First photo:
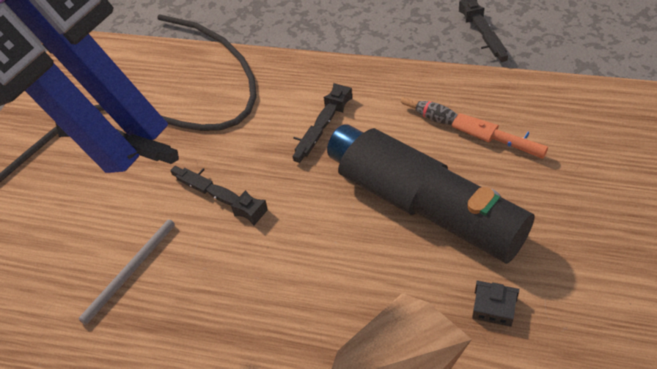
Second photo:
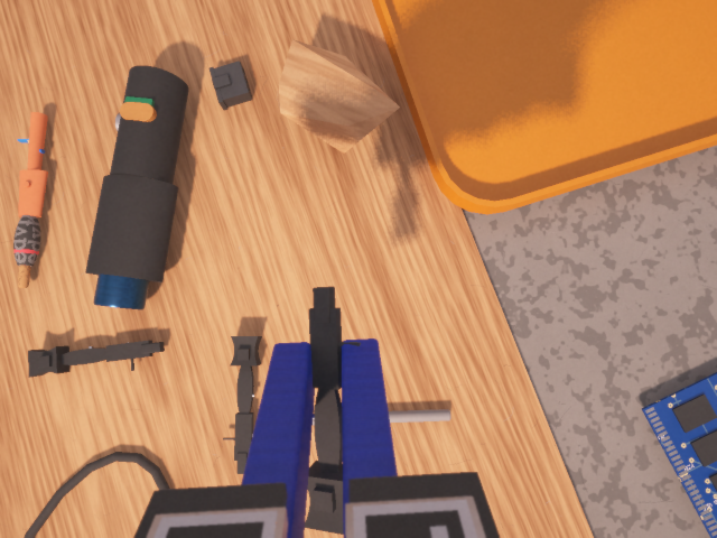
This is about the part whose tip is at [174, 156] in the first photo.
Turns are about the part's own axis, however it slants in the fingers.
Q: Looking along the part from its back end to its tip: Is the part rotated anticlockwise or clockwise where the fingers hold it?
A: anticlockwise

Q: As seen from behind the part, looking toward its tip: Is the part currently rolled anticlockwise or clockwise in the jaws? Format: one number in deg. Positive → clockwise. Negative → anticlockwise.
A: -20.9

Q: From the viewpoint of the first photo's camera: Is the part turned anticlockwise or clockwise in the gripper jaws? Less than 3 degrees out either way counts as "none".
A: clockwise
